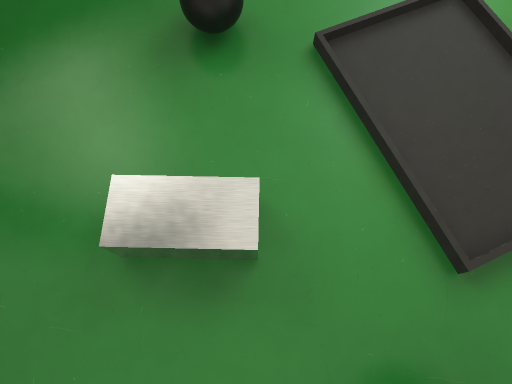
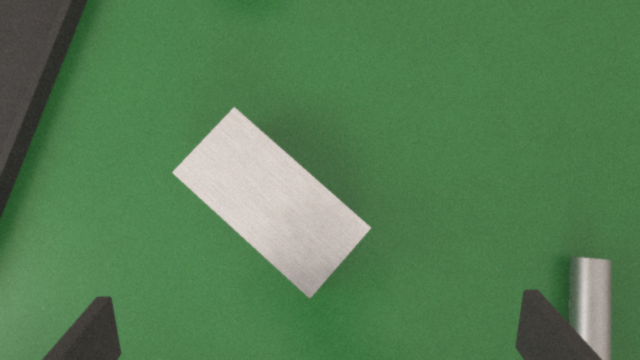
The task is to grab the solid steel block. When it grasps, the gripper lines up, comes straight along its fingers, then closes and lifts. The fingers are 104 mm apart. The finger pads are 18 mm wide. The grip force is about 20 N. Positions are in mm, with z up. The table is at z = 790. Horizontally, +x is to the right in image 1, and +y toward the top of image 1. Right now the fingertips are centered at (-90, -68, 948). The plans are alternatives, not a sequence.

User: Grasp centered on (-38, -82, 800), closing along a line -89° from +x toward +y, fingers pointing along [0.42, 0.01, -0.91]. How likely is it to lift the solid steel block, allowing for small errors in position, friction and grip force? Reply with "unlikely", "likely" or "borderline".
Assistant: likely

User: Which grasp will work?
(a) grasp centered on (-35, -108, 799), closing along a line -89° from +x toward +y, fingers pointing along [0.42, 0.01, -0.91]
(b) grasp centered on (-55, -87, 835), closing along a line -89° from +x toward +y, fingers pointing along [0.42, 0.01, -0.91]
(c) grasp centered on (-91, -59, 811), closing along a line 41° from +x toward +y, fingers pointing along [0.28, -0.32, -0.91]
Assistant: (a)

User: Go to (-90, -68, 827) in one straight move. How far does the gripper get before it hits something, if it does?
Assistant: All the way
